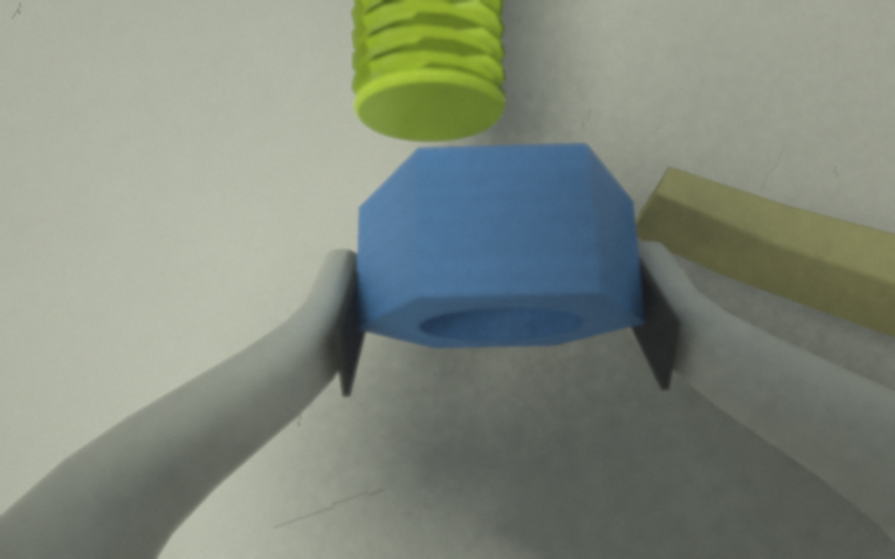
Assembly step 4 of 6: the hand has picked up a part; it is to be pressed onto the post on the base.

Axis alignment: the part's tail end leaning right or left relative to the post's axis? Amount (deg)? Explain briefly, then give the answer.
Leading end at (495, 202)
20 mm back along its center line: (500, 323)
If it were straight, that would be at (499, 326)
The difference has a component of 0.1 px right
At about 6.47 px/mm, that's 0.1 / 6.47 = 0.0 mm
Its tail end leans asin(0.0 / 20) = 0° that way
=> 0 deg
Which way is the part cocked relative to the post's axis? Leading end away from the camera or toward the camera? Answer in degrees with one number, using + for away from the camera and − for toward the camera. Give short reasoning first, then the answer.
Leading end at (495, 202)
20 mm back along its center line: (500, 323)
If it were straight, that would be at (499, 326)
The difference has a component of 1.5 px toward the camera
At about 0.57 px/mm, that's 1.5 / 0.57 = 2.6 mm
Its tail end leans asin(2.6 / 20) = 7° that way, so its leading end points away from the camera
=> 7
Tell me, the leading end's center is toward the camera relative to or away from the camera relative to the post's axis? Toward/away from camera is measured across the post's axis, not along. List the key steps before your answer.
Leading end at (495, 202), post at (429, 115)
Gap along the axis ≈ 11.9 mm
Pushed straight on, it lands at (493, 132)
Its miss has a component of 18.9 px away from the camera
Scale that way ≈ 2.55 px/mm
Offset = 18.9 / 2.55 = 7.4 mm
=> away
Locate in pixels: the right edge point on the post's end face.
(500, 113)
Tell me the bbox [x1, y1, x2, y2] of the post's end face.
[358, 81, 500, 142]
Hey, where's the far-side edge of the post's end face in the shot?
(434, 142)
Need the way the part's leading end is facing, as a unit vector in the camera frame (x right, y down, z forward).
[-0.02, -0.96, 0.27]
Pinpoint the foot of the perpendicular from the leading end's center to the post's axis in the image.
(431, 190)
